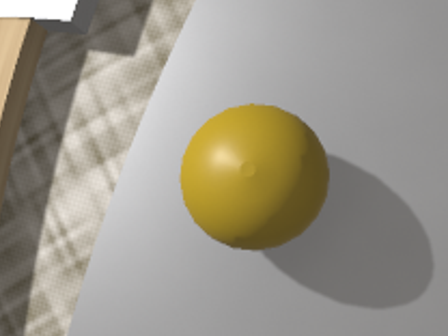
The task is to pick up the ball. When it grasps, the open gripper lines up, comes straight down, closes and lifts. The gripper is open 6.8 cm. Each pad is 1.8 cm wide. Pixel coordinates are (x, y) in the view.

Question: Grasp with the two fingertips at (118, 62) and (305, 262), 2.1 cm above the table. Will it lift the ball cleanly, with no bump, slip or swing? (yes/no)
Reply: yes
